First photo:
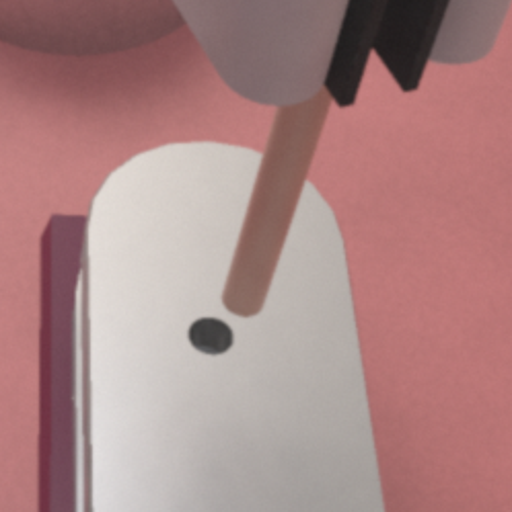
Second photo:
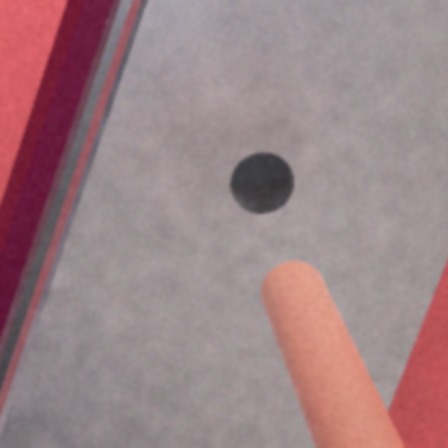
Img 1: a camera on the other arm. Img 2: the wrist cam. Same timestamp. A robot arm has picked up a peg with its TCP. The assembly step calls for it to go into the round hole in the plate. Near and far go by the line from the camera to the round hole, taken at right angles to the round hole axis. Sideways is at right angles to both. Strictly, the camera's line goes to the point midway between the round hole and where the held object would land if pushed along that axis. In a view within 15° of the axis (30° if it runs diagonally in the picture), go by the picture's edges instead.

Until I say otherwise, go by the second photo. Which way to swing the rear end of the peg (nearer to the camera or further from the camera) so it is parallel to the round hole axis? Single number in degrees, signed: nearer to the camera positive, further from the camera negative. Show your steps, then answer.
If it were straight, the peg would be seen about 27° from end-on
It's seen about 29° from end-on
Its rear end leans 29 - 27 = 2° further from the camera, so its tip points nearer to the camera
So: 2
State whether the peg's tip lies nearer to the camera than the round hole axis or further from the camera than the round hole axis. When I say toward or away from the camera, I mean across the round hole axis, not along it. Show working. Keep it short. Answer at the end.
The second photo: tip at [291, 289], round hole at [262, 183]
The first photo: tip at [242, 300], round hole at [210, 335]
Let g be the gap along the axis, d the offset away from the second photo's camera, and s the offset to the right in the second photo
s ≈ -1.2 mm
In the second photo it looks 6.9 mm out along the axis: 0.38 g + 0.92 d + 0.02 s = 6.9
In the first photo it looks 4.0 mm out along the axis: 0.6 g - 0.42 d + 0.69 s = 4.0
Solving: g = 10.3 mm, d = 3.3 mm
So: Further
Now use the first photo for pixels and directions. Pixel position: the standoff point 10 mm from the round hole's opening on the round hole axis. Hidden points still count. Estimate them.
[226, 276]
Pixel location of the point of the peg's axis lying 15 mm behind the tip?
[273, 202]
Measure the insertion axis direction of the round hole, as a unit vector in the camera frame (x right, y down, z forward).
[-0.13, 0.63, 0.77]
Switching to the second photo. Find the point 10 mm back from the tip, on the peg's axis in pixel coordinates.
[326, 371]
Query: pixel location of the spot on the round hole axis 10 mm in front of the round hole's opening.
[288, 237]
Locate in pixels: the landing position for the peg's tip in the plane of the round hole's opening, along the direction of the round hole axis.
[264, 227]
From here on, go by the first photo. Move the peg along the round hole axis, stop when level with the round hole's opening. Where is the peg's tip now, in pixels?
[225, 362]
